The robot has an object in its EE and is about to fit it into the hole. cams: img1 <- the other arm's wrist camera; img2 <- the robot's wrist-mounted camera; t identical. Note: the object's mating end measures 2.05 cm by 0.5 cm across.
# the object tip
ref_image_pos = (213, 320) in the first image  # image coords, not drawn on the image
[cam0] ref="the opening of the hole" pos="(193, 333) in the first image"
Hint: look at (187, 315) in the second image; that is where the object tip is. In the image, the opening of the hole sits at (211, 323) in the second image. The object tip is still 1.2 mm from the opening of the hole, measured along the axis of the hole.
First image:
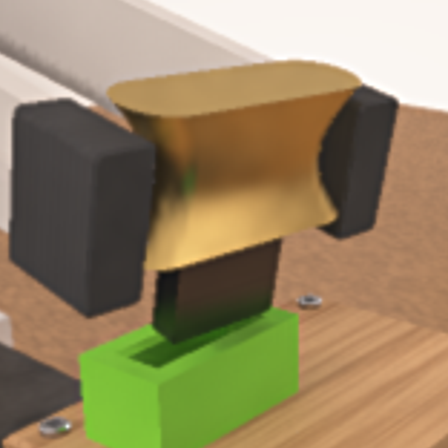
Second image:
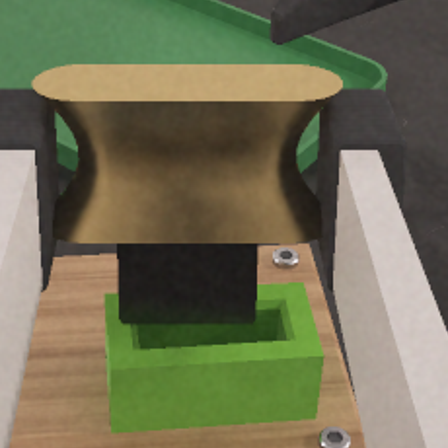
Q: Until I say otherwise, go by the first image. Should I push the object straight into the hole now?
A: No. Swing the object's tail end 8° left and 8° away from the camera, pivoting on its lower end. Twist it 6° counterclockwise, as seen from its tail end. Shift the object 3 mm left and 2 mm toward the camera. Then guide it straight in.
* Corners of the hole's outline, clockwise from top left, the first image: (123, 352), (225, 306), (258, 316), (157, 364)
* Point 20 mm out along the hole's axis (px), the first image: (188, 208)
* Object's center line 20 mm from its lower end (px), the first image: (228, 203)
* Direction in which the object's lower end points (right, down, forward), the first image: [-0.16, 0.88, 0.45]
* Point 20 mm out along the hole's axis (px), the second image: (216, 221)
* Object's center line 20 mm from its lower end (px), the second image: (187, 197)
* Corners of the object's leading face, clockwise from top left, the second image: (124, 306), (250, 306), (252, 324), (122, 324)
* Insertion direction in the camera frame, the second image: [-0.02, 0.82, 0.57]
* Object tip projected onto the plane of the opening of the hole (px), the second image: (187, 321)
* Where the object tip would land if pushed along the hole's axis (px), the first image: (213, 327)

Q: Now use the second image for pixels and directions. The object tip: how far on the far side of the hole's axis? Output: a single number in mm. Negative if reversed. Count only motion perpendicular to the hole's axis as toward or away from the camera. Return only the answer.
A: 0
